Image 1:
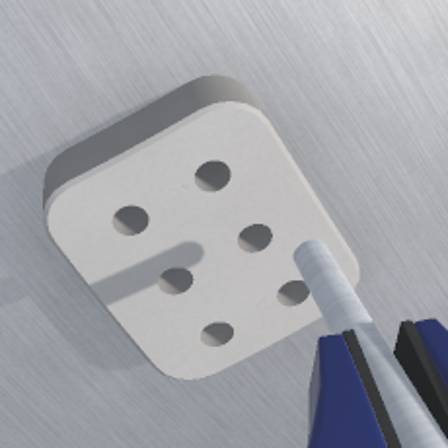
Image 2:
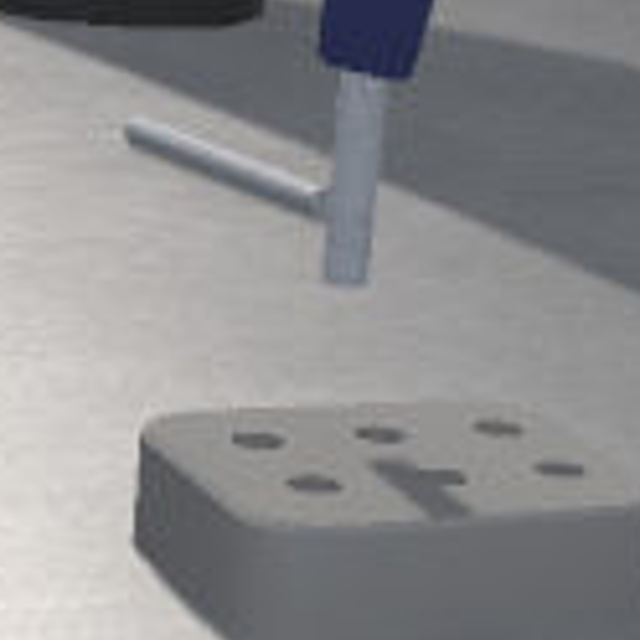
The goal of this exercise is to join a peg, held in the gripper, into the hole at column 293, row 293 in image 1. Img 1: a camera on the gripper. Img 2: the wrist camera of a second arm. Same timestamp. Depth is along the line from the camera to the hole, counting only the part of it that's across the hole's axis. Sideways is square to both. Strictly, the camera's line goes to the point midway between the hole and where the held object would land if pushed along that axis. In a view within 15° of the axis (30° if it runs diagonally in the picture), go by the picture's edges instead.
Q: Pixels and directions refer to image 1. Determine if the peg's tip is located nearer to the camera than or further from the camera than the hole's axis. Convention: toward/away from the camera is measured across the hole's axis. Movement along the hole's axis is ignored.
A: Nearer
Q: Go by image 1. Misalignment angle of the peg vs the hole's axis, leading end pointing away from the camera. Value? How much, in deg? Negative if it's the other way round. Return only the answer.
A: 0
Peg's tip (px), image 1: (310, 253)
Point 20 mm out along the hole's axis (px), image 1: (328, 364)
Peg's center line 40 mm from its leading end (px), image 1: (417, 440)
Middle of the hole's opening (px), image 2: (498, 429)
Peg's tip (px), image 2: (344, 281)
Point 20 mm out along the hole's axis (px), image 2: (518, 252)
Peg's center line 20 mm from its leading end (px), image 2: (363, 97)
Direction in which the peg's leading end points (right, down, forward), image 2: [-0.15, 0.95, 0.28]
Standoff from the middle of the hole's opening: 1.5 cm
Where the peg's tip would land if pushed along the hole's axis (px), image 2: (331, 417)
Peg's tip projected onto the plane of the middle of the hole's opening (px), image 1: (283, 205)
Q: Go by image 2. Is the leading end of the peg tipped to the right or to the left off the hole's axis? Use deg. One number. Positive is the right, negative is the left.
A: 0
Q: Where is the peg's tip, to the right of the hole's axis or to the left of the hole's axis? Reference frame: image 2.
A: Left
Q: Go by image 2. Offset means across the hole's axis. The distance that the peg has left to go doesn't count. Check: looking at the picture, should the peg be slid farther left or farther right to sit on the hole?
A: Farther right
